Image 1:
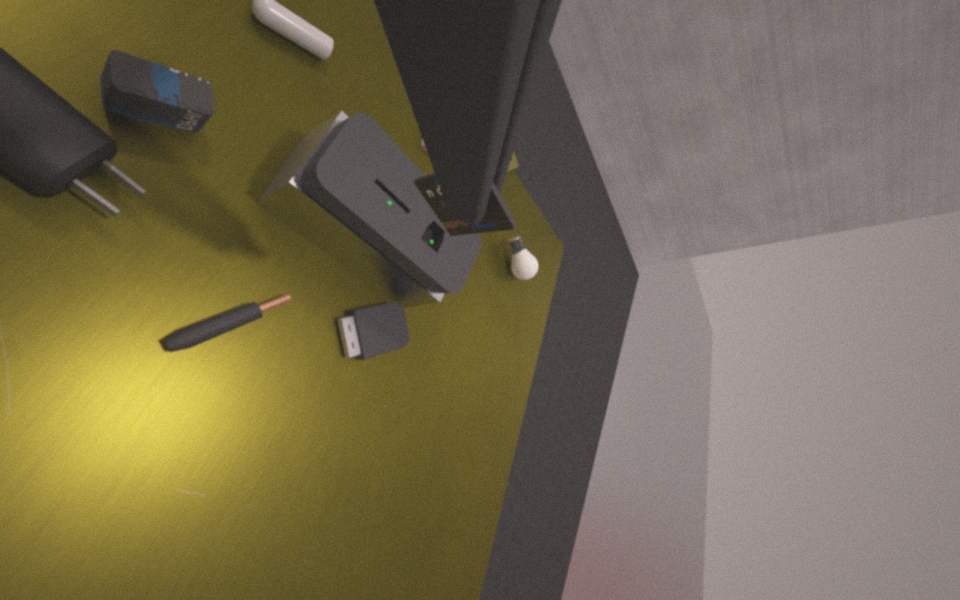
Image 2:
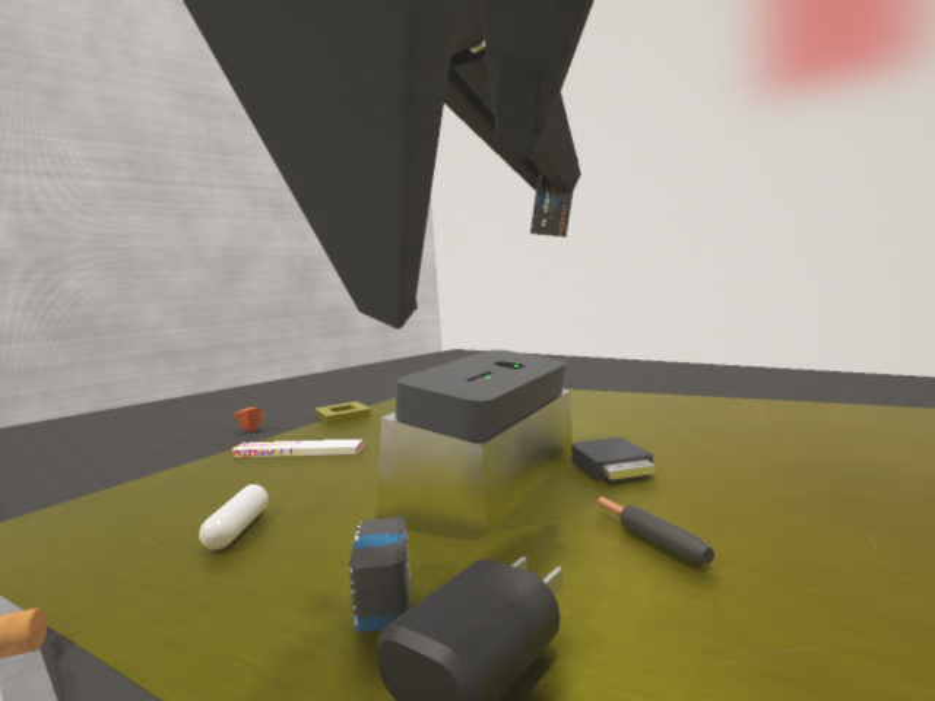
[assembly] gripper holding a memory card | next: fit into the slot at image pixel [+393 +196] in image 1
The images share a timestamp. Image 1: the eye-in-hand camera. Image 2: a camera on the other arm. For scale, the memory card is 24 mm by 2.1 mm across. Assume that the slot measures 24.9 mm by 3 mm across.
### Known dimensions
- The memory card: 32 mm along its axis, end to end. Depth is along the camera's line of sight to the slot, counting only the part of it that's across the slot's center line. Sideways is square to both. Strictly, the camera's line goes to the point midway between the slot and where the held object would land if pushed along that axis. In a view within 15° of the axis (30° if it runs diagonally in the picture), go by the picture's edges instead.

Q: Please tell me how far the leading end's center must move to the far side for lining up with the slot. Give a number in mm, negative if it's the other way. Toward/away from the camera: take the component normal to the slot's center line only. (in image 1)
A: +32.6

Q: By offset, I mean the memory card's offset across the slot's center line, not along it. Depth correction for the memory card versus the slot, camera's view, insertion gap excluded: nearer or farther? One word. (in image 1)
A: farther

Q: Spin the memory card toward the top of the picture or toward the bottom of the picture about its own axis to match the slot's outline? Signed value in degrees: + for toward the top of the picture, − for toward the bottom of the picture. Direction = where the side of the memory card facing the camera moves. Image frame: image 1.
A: -12.1

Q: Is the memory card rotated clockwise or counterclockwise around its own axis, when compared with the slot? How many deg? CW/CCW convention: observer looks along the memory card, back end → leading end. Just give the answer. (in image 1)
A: Clockwise, 12.1°
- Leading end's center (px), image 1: (433, 208)
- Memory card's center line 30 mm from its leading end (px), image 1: (494, 197)
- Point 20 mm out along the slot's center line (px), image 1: (415, 190)
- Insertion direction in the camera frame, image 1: [-0.72, -0.02, 0.69]
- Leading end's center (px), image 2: (548, 235)
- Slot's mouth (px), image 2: (479, 376)
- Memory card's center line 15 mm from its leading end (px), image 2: (554, 197)
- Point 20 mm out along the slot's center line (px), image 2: (483, 334)
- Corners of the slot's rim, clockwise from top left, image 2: (464, 380), (488, 371), (494, 372), (470, 381)
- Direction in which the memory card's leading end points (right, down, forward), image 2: [-0.12, 0.96, 0.24]
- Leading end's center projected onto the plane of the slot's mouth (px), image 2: (530, 395)
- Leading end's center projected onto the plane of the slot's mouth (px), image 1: (344, 228)

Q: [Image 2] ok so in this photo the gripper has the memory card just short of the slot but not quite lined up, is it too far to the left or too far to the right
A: too far to the right

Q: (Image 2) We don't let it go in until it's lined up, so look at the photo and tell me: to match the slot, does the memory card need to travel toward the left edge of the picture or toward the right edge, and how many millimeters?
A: Toward the left edge, 23.7 mm
